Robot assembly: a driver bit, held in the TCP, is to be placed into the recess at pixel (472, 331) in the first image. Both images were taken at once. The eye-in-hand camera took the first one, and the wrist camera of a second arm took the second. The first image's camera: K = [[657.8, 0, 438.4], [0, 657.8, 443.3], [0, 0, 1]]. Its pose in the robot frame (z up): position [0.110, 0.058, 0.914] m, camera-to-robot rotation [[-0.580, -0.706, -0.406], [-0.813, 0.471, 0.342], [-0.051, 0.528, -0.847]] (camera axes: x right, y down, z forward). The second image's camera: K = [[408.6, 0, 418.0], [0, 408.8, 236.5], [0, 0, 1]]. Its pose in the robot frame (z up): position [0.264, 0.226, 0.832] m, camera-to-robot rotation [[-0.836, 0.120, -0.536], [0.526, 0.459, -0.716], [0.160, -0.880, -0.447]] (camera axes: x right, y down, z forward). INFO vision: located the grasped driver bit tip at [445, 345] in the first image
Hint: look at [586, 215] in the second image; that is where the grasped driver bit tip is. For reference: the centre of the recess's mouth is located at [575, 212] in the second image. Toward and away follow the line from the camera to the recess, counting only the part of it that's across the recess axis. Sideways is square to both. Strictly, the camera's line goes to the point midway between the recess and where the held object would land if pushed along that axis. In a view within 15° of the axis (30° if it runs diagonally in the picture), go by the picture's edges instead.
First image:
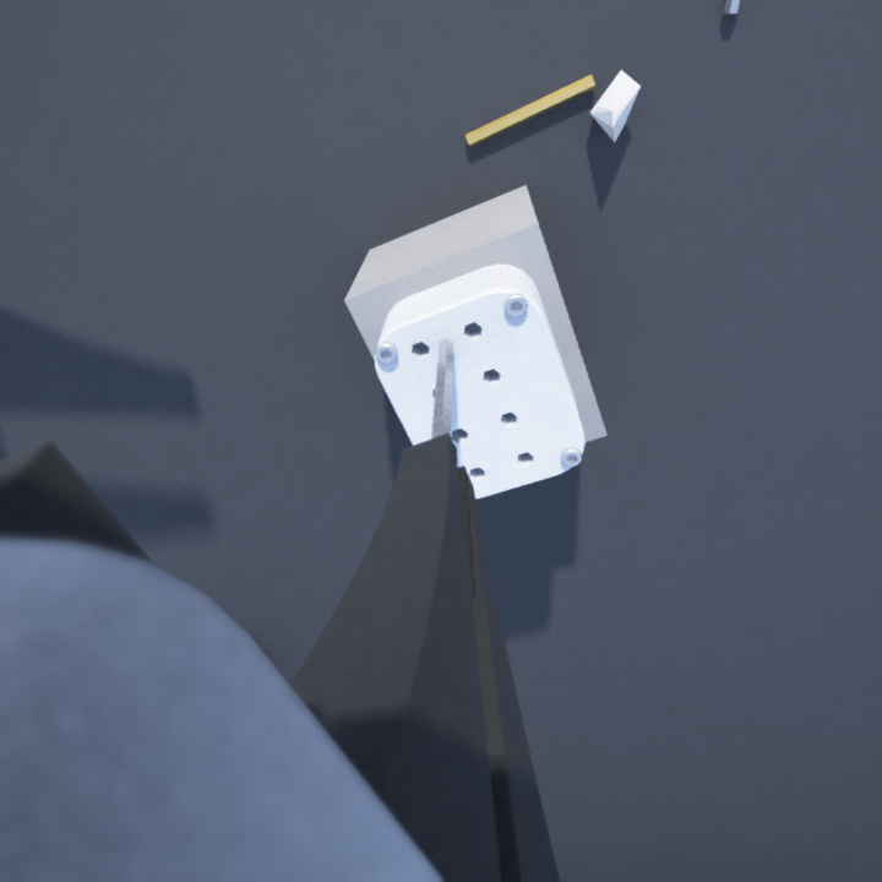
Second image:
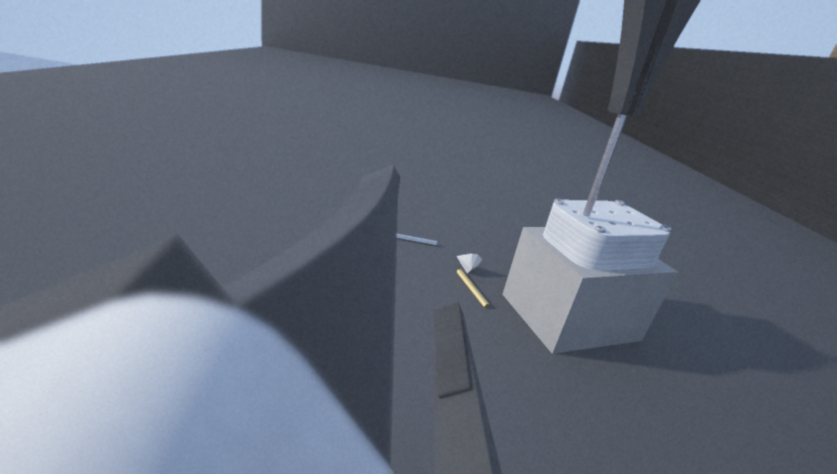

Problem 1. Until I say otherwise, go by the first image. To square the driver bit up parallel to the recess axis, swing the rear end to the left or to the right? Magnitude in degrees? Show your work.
Tip at [445, 345]
30 mm back along its center line: [442, 398]
If it were straight, that would be at [440, 399]
The difference has a component of 2.5 px to the right
At about 4.46 px/mm, that's 2.5 / 4.46 = 0.6 mm
Its rear end leans asin(0.6 / 30) = 1° that way, so its tip points to the left
Answer: left, 1°
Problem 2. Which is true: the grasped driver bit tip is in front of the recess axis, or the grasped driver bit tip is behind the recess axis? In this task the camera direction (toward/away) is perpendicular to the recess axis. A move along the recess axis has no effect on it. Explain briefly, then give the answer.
The first image: tip at [445, 345], recess at [472, 331]
The second image: tip at [586, 215], recess at [575, 212]
Let g be the gap along the axis, d the offset away from the first image's camera, and s the offset to the right in the first image
s ≈ -6.8 mm
In the first image it looks 3.7 mm out along the axis: 0.38 g + 0.92 d + 0.05 s = 3.7
In the second image it looks -0.2 mm out along the axis: 0.95 g + 0.11 d + 0.29 s = -0.2
Solving: g = 1.4 mm, d = 3.8 mm
Answer: behind
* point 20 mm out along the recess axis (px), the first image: [472, 364]
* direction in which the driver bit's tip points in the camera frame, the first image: [0.03, -0.52, 0.85]
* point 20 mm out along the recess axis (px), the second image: [587, 180]
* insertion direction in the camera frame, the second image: [-0.16, 0.88, 0.45]
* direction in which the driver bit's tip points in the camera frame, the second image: [-0.15, 0.89, 0.43]
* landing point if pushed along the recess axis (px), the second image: [585, 217]
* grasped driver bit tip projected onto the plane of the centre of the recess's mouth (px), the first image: [446, 343]
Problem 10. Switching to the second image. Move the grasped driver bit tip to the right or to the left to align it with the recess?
left
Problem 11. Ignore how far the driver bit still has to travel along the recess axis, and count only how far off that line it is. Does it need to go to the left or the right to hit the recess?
left
